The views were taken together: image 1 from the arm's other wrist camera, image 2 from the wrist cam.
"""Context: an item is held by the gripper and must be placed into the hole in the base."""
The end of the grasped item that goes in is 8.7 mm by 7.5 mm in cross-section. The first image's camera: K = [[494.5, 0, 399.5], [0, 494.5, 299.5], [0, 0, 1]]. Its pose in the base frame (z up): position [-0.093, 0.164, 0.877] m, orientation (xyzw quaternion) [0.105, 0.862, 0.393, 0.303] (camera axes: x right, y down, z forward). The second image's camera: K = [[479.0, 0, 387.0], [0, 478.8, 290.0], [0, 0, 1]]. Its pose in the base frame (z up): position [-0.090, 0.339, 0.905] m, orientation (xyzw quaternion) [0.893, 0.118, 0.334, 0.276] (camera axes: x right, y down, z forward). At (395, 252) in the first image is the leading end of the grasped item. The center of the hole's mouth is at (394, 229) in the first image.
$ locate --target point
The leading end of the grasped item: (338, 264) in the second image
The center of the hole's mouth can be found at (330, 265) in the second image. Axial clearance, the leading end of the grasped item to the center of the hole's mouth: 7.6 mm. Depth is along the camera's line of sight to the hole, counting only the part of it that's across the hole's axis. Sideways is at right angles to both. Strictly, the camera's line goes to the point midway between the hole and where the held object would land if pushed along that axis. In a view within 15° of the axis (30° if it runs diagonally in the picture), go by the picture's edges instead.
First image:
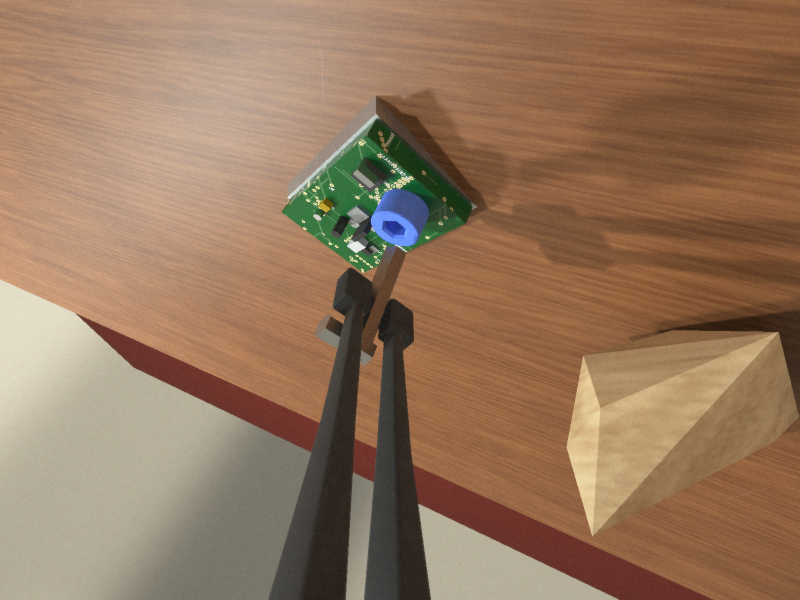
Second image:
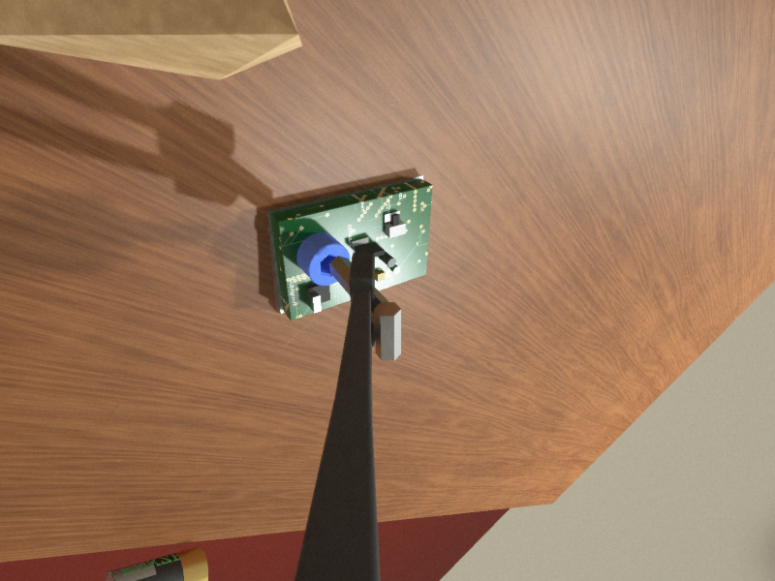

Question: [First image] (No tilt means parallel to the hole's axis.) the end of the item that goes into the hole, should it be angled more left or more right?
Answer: right
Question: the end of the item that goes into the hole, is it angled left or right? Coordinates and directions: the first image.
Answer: left
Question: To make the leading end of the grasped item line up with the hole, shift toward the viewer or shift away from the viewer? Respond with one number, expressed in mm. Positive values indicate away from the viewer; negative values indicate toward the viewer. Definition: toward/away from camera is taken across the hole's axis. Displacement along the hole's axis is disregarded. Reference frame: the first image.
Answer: -1.5
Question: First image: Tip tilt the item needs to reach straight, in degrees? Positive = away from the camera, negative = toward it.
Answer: -4°
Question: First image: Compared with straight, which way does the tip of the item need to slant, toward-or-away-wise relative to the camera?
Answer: Toward the camera
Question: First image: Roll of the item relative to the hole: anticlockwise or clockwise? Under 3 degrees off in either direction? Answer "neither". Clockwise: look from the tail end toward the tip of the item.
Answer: neither
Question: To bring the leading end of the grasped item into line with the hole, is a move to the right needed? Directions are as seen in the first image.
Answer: No
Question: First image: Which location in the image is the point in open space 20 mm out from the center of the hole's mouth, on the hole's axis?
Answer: (373, 272)
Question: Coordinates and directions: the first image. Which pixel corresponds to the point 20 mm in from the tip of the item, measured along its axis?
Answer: (378, 296)
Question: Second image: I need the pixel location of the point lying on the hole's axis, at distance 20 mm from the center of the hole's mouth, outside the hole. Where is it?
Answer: (354, 289)
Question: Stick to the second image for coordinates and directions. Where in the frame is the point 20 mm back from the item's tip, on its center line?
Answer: (360, 289)
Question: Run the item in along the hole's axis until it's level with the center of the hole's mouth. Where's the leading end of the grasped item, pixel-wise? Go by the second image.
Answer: (329, 256)
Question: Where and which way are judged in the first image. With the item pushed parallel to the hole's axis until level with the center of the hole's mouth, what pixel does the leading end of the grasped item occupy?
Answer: (403, 236)
